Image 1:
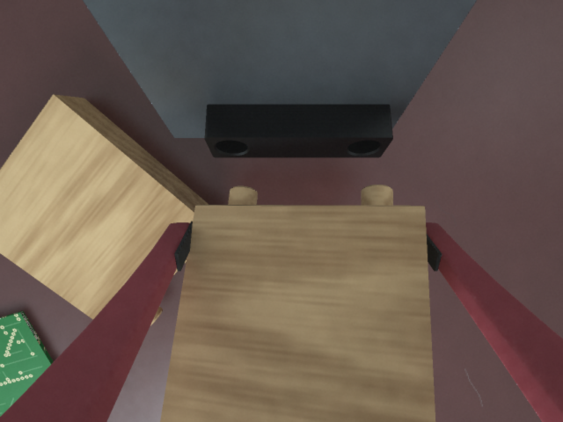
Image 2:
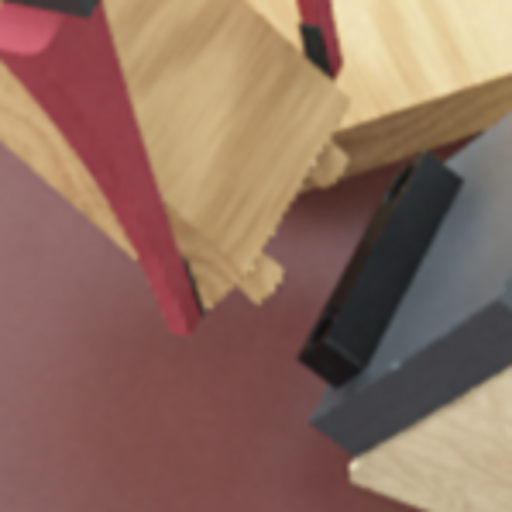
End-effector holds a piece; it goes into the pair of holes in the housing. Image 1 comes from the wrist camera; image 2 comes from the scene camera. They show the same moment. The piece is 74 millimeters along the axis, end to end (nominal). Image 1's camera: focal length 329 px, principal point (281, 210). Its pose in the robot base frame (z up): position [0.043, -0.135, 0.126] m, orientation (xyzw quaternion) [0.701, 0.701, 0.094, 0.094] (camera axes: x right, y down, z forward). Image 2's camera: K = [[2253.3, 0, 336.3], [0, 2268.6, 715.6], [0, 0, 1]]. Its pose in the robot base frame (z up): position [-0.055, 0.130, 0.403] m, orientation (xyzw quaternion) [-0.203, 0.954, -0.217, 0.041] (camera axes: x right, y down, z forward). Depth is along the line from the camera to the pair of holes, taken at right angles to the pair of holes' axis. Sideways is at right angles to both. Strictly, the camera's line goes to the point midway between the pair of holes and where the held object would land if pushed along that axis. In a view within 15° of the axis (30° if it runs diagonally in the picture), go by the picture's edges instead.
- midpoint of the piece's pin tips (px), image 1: (307, 189)
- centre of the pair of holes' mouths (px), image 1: (297, 148)
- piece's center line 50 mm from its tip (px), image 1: (295, 382)
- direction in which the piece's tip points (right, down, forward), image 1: [0.08, -0.95, 0.29]
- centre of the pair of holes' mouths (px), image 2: (361, 253)
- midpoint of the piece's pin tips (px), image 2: (305, 230)
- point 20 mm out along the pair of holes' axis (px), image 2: (283, 193)
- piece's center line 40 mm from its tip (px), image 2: (155, 92)
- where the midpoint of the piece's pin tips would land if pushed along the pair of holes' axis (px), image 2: (352, 266)
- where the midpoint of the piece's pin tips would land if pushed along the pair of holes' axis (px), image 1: (306, 151)
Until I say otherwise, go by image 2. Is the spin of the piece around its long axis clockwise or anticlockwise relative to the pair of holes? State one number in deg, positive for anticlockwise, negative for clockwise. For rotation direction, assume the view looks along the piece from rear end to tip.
13
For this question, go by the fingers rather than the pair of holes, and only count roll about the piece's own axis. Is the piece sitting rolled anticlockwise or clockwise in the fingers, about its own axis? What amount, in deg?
anticlockwise, 13°
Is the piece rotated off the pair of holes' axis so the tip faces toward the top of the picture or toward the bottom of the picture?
down
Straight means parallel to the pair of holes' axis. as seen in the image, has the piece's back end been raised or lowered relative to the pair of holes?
it's been raised.
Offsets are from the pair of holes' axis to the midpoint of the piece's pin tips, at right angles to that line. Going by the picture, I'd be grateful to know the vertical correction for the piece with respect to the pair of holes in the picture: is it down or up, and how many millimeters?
Up, 3.2 mm
